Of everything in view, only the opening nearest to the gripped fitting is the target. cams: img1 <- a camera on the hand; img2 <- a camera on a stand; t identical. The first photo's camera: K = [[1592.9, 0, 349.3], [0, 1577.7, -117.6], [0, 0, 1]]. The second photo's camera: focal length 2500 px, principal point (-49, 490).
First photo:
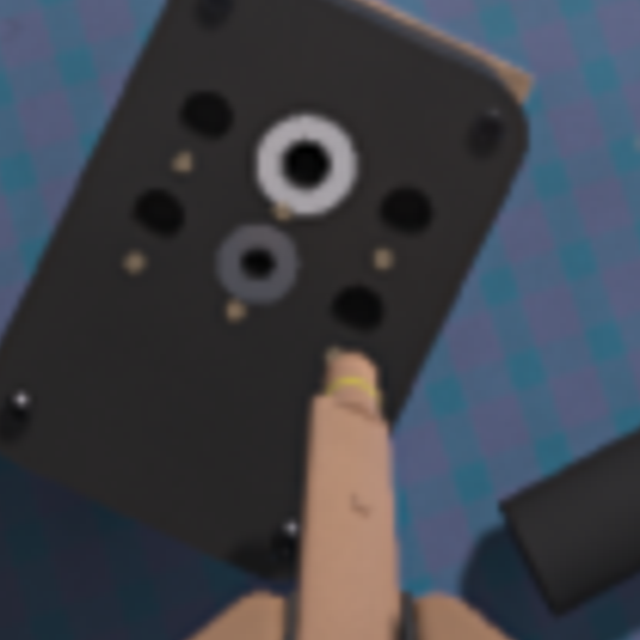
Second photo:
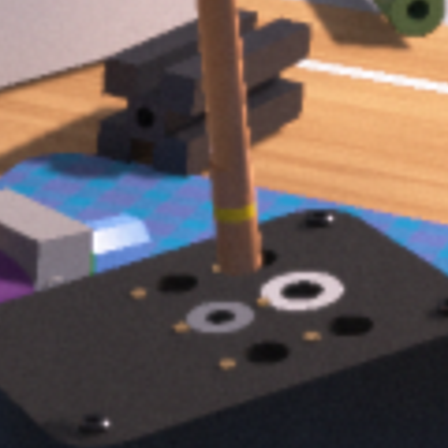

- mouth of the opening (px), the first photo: (357, 311)
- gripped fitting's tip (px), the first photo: (350, 379)
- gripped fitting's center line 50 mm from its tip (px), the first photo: (349, 600)
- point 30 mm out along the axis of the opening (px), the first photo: (358, 395)
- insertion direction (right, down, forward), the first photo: [0.00, 0.00, 1.00]
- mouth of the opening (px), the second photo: (266, 353)
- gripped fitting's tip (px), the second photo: (239, 266)
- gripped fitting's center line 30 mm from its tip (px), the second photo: (220, 50)
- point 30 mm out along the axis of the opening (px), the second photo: (252, 145)
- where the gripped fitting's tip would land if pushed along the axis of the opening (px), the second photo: (246, 362)
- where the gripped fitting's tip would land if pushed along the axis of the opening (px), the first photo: (350, 340)
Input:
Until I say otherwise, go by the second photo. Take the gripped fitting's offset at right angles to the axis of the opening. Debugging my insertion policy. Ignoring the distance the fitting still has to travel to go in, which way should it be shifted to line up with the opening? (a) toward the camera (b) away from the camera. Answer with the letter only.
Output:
b
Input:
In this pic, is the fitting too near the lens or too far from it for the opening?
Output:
Too near
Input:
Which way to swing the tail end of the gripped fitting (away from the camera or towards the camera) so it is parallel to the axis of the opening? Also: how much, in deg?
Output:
away, 1 deg
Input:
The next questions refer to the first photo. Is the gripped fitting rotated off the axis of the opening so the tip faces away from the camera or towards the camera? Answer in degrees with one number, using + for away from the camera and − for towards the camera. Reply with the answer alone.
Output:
-1
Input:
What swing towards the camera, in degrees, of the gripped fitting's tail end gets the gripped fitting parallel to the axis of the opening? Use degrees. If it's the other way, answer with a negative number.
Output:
1
